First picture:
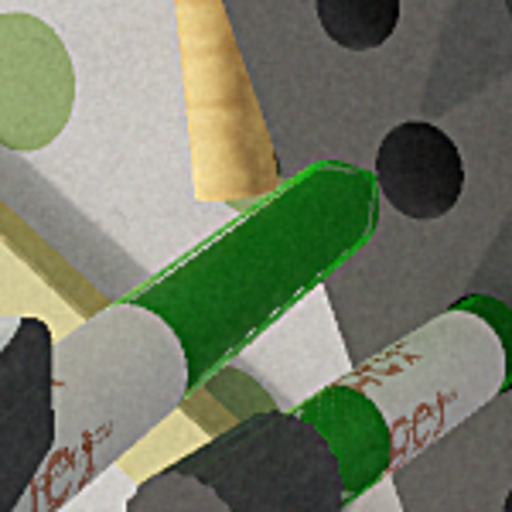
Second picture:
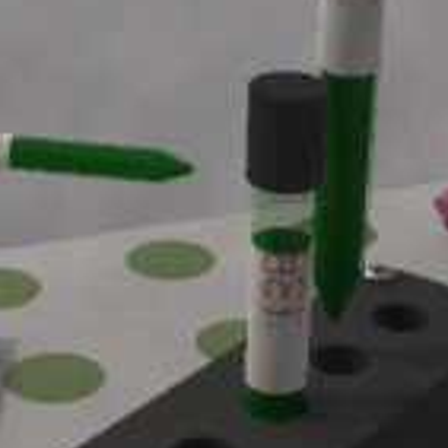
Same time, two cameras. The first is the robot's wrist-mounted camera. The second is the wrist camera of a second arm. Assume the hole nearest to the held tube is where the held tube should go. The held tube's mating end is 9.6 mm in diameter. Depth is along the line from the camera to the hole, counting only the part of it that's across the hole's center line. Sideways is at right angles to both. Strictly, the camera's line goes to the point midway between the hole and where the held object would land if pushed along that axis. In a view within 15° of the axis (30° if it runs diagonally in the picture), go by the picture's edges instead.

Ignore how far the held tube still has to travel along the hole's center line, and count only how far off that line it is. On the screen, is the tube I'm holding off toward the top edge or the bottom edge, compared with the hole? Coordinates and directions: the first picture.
top
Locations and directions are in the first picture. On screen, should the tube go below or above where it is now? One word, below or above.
below
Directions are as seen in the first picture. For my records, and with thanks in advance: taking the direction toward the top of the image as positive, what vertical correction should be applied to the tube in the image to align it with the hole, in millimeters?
-1.2 mm
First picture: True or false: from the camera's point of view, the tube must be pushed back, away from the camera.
False
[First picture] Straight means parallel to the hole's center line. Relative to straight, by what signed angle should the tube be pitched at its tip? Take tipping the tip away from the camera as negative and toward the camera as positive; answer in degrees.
+4°
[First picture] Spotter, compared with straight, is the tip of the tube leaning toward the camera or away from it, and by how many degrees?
Away from the camera, 4°
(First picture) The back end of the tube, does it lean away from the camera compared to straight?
No
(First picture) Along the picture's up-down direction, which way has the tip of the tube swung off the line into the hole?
Upward
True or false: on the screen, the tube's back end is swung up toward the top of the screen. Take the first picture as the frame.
False
